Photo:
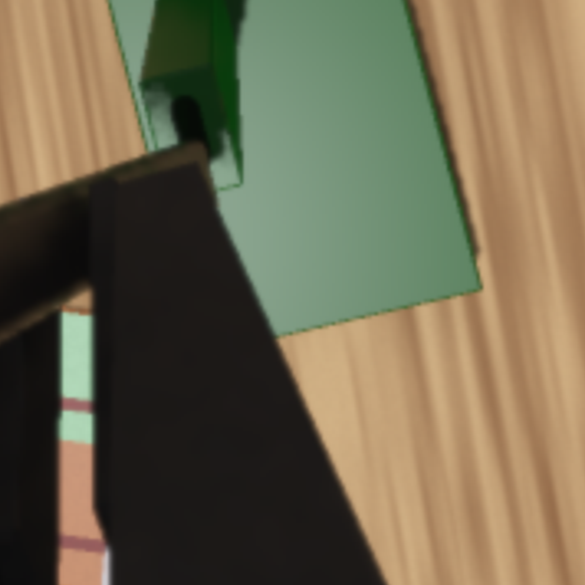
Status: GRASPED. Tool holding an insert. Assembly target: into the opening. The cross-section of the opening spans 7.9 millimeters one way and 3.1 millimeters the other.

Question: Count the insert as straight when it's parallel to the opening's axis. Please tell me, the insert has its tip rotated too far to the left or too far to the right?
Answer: Too far to the right.
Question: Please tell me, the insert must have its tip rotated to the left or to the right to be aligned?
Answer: To the left.
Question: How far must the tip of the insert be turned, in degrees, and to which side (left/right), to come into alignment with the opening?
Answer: 12 degrees, left
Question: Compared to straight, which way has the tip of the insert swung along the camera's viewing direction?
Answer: Away from the camera
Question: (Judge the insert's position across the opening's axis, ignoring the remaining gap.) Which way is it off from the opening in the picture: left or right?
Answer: Right
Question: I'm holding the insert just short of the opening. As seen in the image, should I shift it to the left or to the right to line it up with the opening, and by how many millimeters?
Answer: To the left, 1 mm
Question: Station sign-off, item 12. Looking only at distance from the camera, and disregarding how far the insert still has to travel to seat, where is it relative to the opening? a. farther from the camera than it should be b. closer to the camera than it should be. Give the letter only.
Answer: a
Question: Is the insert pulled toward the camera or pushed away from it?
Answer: pushed
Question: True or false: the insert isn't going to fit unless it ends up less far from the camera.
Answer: True
